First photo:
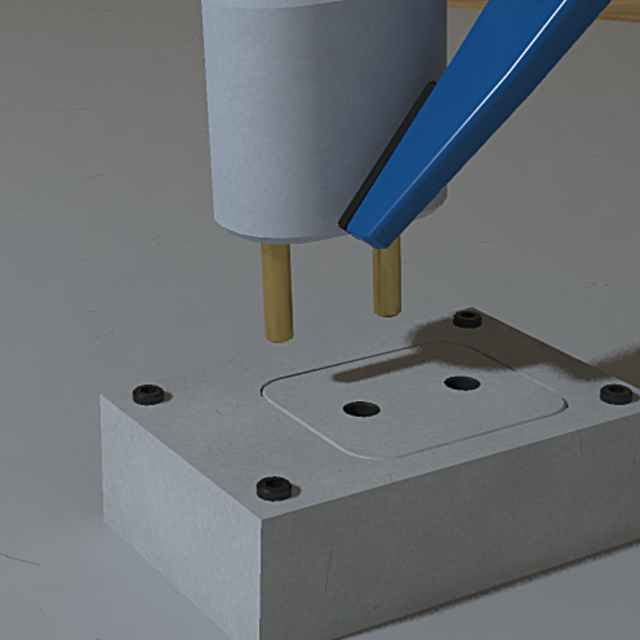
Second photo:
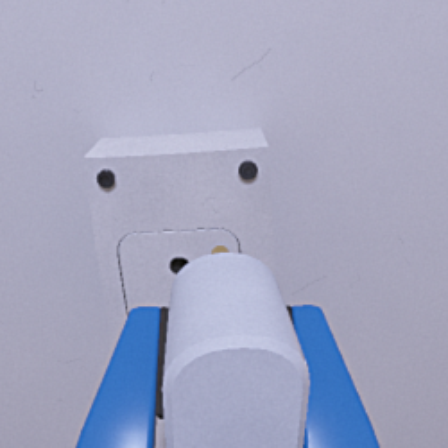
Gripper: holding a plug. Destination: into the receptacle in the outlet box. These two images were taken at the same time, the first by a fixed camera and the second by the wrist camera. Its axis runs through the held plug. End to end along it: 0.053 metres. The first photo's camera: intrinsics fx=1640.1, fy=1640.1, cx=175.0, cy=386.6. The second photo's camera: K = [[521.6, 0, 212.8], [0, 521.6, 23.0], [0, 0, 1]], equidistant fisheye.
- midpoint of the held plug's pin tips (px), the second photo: (220, 286)
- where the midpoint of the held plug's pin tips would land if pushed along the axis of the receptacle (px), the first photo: (332, 382)
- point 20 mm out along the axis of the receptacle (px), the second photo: (178, 337)

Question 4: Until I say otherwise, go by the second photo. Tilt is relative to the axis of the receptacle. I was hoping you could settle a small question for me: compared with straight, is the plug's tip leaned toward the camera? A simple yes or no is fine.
No

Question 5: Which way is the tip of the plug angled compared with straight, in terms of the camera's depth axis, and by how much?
Away from the camera, 3°
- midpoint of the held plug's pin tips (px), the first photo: (334, 326)
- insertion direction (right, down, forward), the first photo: [0.01, 0.91, 0.41]
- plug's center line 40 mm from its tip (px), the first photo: (326, 66)

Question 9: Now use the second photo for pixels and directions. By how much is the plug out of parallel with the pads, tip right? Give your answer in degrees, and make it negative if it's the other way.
-2

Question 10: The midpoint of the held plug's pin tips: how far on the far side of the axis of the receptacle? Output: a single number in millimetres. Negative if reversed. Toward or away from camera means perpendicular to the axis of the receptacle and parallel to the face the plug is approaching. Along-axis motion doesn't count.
-9

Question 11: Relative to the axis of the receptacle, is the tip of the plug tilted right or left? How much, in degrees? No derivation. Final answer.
left, 2°

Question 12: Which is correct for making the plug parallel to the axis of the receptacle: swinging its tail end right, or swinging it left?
left
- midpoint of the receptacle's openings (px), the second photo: (183, 296)
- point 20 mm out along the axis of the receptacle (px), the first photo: (419, 272)
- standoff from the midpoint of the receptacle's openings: 9 mm
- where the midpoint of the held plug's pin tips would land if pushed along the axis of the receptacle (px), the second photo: (219, 269)
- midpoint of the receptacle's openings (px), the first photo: (412, 396)
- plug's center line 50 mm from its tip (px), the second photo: (235, 416)

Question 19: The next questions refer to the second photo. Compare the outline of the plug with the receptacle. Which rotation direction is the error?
Clockwise
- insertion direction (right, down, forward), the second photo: [0.00, -0.01, 1.00]

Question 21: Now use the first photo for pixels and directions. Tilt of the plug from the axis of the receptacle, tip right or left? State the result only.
right

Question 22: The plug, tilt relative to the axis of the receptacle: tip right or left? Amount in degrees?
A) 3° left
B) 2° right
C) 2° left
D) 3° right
D
